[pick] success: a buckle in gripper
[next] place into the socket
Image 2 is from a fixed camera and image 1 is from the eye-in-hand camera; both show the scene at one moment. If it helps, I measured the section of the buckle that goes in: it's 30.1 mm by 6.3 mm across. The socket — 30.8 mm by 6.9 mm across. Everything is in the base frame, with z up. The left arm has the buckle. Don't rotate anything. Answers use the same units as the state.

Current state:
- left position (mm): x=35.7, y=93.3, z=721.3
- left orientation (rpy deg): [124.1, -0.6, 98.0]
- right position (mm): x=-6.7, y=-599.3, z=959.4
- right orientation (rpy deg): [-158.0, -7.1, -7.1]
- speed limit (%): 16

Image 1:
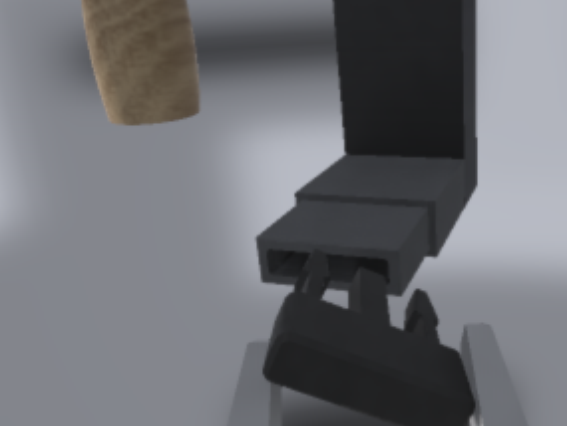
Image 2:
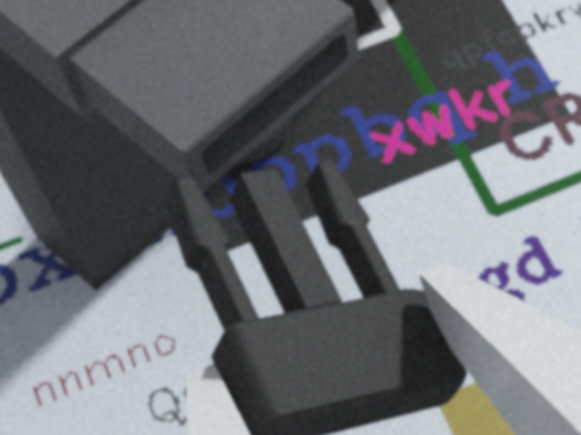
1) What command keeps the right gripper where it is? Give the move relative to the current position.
x=0.0, y=0.0, z=0.0
